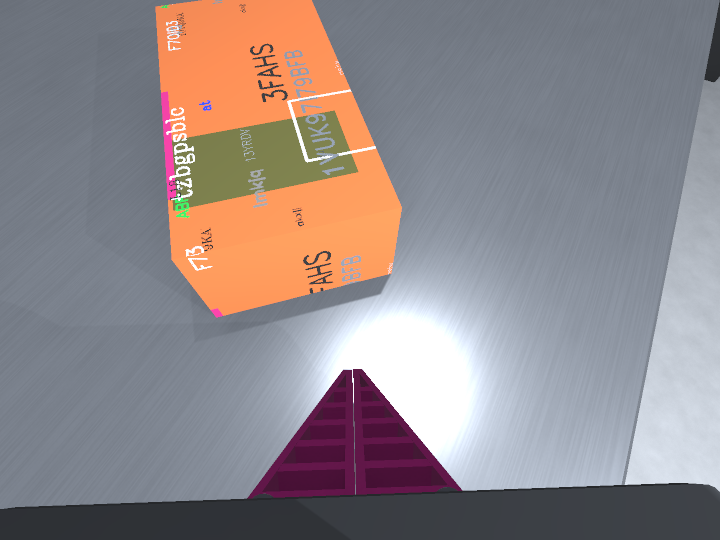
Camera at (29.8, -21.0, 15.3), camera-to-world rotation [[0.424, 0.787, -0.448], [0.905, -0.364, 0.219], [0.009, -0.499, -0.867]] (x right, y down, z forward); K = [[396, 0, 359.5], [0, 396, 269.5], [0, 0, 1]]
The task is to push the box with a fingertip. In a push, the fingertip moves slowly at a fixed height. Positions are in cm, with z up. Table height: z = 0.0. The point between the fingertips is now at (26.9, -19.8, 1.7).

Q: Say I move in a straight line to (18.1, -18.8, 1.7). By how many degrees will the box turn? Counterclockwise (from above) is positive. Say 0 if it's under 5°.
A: 0

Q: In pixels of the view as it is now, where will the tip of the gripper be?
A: (290, 196)

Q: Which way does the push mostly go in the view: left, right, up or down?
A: up

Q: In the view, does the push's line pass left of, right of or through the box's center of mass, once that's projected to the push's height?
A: Through it

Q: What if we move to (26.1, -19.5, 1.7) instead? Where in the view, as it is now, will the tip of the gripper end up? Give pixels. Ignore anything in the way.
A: (350, 366)
